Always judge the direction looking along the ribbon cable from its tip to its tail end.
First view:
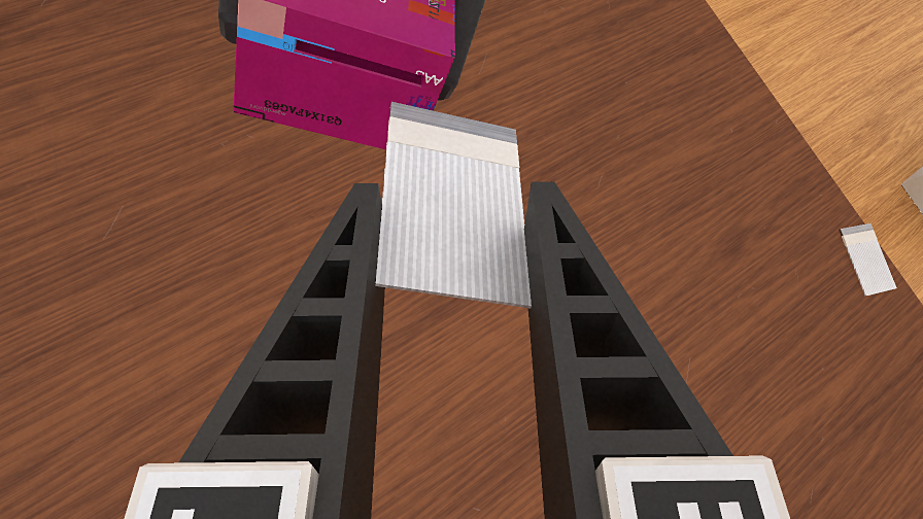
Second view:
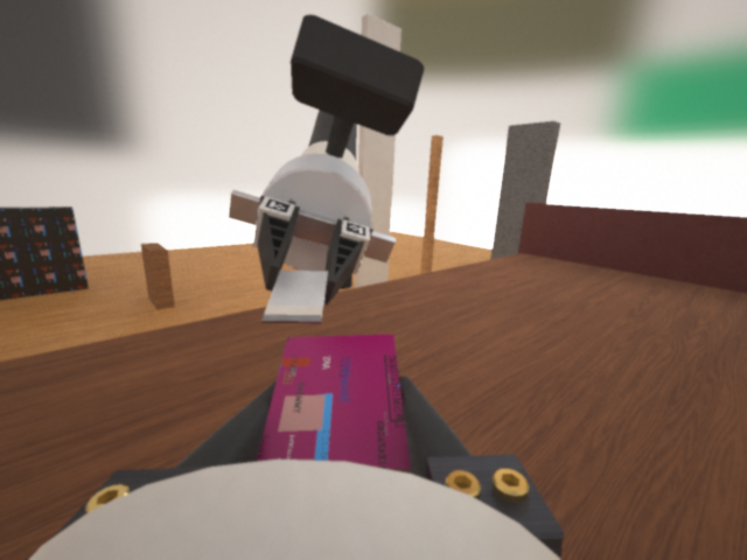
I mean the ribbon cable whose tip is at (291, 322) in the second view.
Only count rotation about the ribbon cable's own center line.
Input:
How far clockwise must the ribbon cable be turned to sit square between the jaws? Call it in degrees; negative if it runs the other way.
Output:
16

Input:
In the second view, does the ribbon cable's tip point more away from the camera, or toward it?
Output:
Toward
